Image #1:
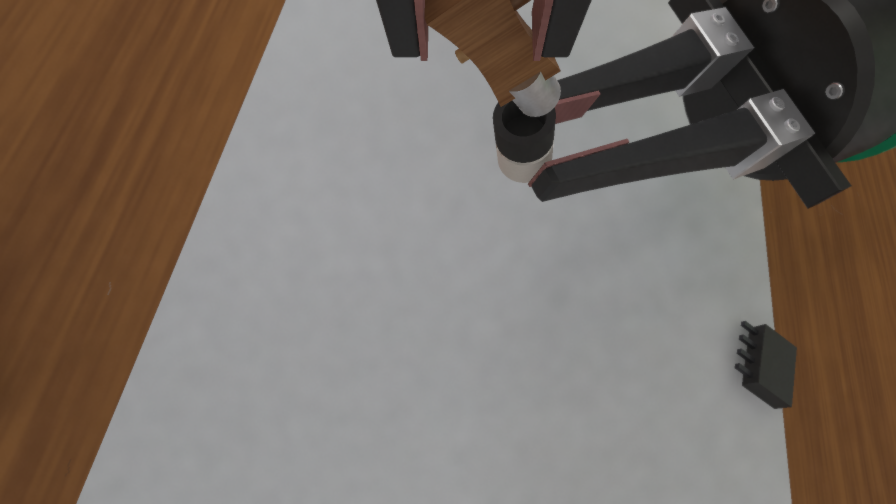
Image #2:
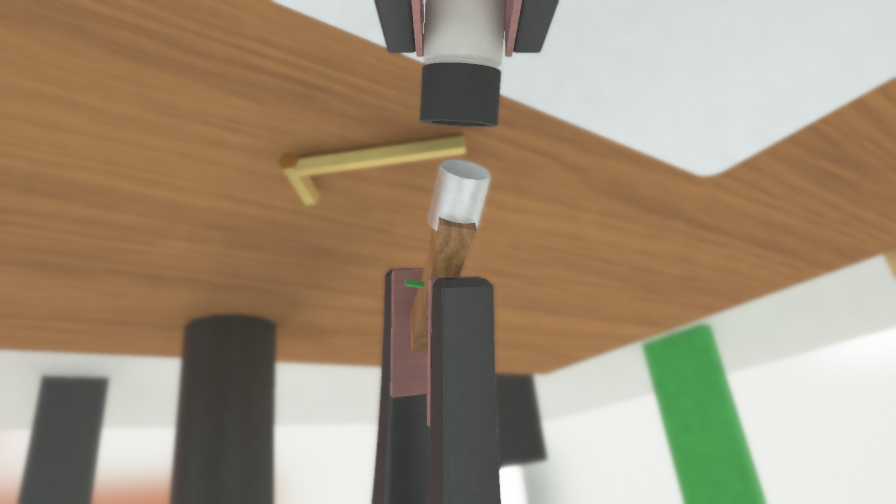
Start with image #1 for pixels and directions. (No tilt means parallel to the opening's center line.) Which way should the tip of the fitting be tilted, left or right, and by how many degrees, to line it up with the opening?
Left, 22 degrees

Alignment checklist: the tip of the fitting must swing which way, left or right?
left

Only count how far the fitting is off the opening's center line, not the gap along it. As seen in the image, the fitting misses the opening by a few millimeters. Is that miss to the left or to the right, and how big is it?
To the right, 3.6 mm

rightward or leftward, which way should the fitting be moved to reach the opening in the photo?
leftward
